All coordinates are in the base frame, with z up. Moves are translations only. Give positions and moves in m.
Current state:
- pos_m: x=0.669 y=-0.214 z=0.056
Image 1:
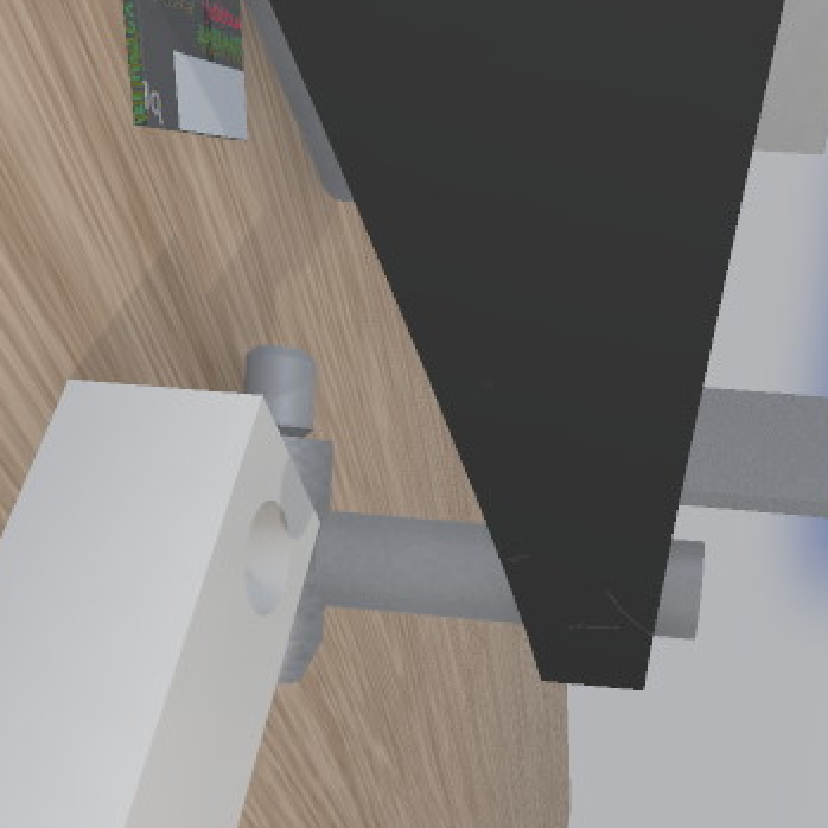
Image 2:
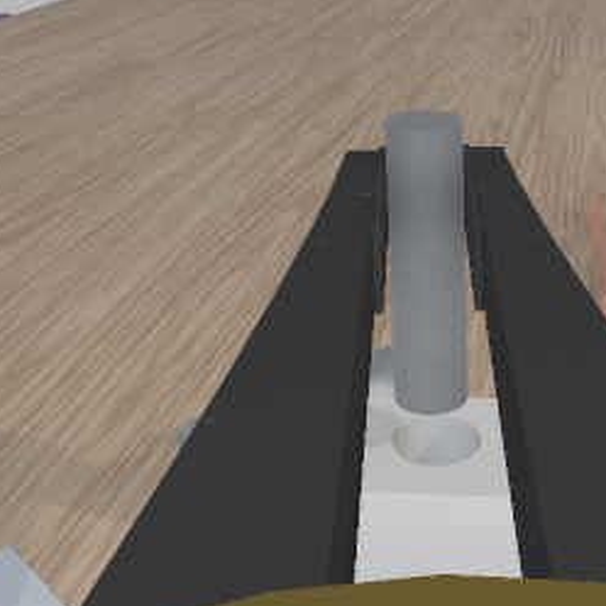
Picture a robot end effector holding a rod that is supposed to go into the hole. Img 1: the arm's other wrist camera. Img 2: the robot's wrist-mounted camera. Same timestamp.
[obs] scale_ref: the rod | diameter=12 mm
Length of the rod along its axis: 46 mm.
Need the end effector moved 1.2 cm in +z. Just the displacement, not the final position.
x=0.000 y=0.000 z=0.012
